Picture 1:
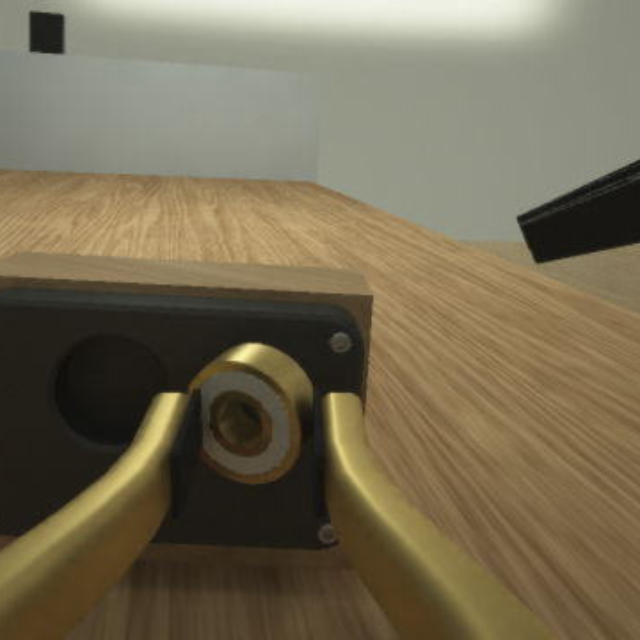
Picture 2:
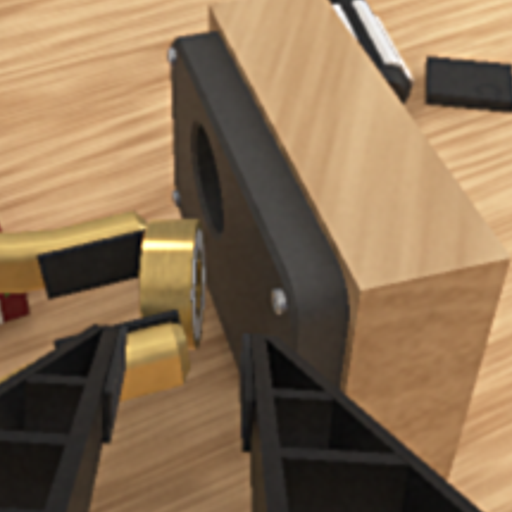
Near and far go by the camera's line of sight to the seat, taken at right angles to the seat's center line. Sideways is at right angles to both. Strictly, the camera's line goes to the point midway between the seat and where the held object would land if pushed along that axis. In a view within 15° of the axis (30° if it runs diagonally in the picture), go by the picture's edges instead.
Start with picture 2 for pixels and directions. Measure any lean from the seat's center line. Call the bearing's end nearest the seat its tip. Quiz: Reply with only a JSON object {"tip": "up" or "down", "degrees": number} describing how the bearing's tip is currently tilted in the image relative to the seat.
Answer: {"tip": "down", "degrees": 12}

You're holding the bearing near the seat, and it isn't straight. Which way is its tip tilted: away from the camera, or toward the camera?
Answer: toward

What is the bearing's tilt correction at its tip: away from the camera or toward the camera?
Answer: The tip needs 17° away from the camera.

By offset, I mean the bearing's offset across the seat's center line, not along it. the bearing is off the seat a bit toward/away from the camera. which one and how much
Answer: toward, 26.6 mm

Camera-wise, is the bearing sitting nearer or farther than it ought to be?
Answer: nearer

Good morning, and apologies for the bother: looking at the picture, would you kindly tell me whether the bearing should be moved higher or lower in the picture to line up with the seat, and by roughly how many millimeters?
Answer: Higher, by 20.2 mm

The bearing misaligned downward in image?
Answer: Yes
